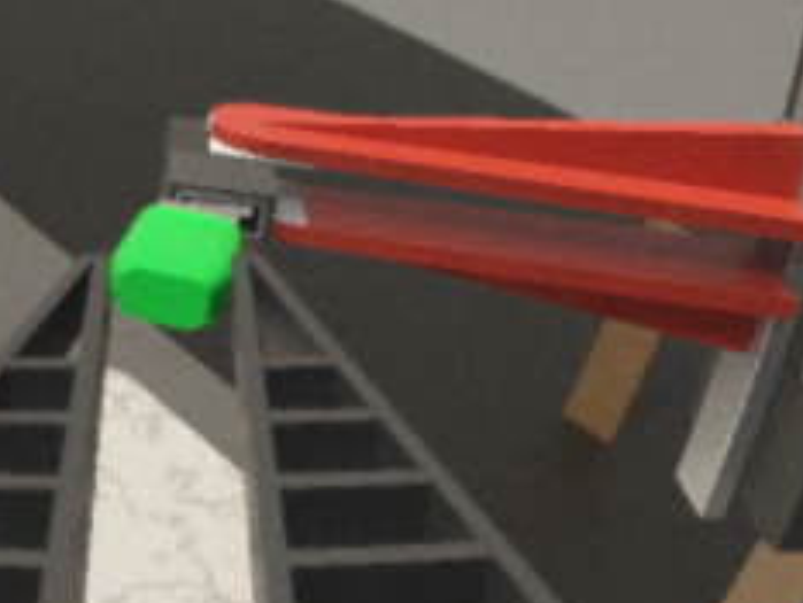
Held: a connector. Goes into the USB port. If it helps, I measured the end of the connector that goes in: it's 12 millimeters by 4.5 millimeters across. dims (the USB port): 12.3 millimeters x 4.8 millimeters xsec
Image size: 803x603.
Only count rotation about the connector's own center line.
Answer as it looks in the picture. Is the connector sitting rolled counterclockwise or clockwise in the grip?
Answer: clockwise
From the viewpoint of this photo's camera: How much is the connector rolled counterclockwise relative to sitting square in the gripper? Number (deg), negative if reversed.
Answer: -10.5
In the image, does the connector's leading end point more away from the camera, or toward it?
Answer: away
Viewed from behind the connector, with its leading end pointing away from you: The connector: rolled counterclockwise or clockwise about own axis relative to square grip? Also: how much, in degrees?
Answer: clockwise, 10.5 degrees
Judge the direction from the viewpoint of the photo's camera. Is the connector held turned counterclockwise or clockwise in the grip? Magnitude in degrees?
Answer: clockwise, 10.5 degrees
